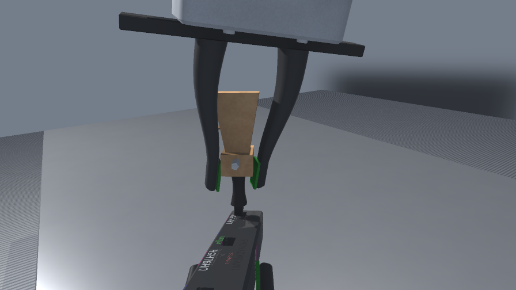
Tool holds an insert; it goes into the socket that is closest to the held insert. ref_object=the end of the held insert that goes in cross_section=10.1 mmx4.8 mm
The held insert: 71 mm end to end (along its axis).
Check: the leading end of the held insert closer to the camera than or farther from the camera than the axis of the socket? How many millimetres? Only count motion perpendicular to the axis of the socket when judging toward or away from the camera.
Hard to tell from this view: probably between 7.0 mm closer and 4.0 mm farther. A closer look or another angle would help.
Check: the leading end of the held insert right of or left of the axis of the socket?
left
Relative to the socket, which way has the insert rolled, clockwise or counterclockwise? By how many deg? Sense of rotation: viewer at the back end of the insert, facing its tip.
Hard to tell from this view: probably between 10 degrees clockwise and 18 degrees counterclockwise. I'd look again from closer, or from another side.
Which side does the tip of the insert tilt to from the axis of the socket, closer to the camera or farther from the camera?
farther
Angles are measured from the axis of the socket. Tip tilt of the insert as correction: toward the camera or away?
As correction, the tip should be tilted 10° toward the camera.
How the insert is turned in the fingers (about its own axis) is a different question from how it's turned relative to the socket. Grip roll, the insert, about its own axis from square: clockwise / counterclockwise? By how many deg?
Can't tell exactly from this view: probably between 41 degrees clockwise and 13 degrees clockwise. A closer look or another angle would help.
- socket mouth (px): [241, 214]
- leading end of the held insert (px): [239, 212]
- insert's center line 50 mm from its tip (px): [238, 130]
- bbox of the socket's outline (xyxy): [235, 211, 246, 216]
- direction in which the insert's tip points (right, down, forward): [0.00, 0.98, 0.21]
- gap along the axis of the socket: 2.5 mm
